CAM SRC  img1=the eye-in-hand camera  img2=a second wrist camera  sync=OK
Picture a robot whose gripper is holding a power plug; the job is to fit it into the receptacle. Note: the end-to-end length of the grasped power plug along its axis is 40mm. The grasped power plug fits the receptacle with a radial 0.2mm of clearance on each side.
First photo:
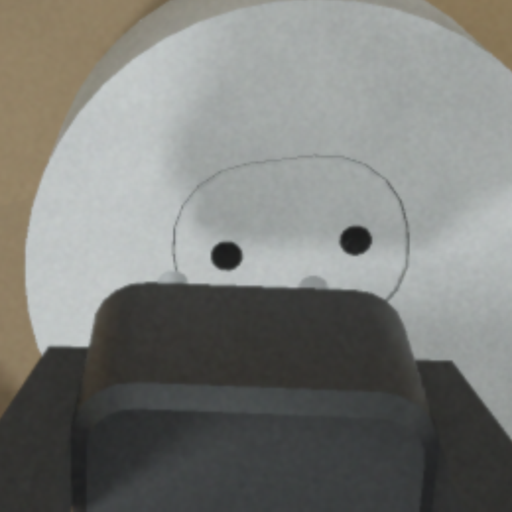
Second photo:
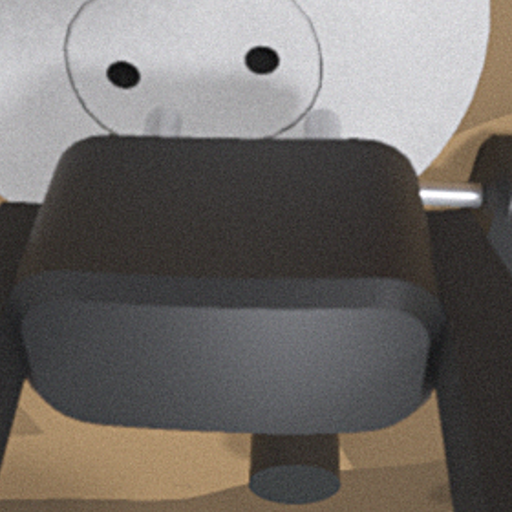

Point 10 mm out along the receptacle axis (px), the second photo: [182, 113]
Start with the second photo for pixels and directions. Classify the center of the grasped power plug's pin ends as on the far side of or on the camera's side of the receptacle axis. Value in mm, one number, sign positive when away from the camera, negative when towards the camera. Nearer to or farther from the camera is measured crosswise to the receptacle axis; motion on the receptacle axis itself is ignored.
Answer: -2
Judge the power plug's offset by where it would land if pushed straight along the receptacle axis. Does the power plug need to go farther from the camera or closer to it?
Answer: Farther from the camera, by 2 mm.
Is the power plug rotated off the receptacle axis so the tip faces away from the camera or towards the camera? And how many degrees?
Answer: 3.7° away
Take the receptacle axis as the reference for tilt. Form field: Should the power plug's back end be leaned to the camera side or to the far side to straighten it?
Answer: The back end should be leaned 3.7° to the far side.
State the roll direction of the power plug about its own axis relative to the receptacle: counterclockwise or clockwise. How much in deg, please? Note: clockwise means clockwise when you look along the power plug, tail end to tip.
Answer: 9.3° clockwise
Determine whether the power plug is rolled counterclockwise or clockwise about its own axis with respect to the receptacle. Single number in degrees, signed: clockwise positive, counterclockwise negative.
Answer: 9.3
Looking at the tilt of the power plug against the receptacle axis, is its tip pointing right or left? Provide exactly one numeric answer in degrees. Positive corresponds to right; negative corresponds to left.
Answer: -0.4
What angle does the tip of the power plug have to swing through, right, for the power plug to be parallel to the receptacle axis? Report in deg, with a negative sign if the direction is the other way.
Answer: 0.4
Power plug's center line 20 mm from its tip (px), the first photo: [247, 372]
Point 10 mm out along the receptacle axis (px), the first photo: [297, 279]
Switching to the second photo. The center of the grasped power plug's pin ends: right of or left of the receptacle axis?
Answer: Right
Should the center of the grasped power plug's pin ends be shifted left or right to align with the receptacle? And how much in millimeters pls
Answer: 7 mm left
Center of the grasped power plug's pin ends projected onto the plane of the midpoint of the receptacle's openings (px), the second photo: [248, 67]
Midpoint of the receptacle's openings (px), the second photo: [191, 68]
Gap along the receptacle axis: 12 mm
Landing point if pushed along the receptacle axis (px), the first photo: [239, 249]
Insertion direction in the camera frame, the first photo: [0.01, -0.23, 0.97]
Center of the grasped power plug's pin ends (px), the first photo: [242, 285]
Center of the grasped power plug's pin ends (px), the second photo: [243, 120]
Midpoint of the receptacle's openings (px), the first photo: [291, 248]
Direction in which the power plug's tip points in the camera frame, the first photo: [0.03, -0.29, 0.96]
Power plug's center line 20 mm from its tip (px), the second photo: [235, 229]
